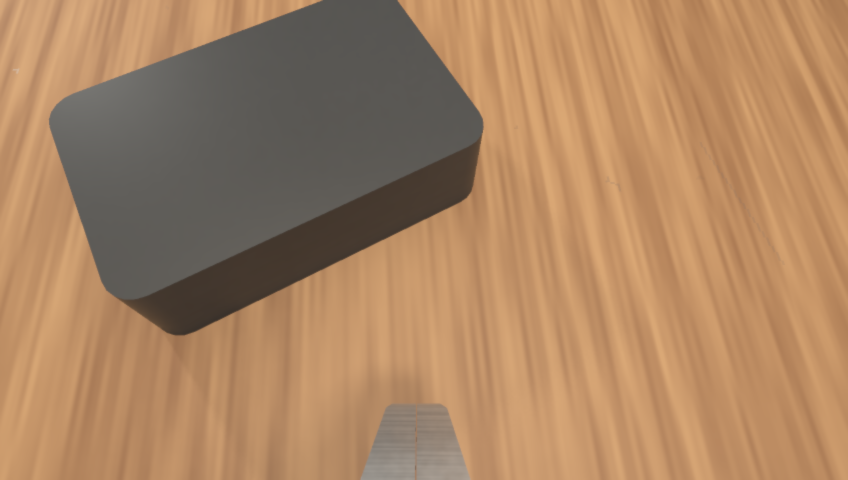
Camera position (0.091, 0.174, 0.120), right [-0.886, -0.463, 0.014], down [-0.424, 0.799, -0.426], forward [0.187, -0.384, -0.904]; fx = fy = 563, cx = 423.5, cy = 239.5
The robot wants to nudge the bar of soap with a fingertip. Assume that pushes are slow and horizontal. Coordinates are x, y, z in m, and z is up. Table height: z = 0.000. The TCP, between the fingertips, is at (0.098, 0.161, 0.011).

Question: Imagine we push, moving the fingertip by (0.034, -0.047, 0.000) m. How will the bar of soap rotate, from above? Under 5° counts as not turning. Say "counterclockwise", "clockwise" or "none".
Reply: counterclockwise

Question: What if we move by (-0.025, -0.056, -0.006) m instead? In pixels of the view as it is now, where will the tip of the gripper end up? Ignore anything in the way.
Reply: (632, 243)
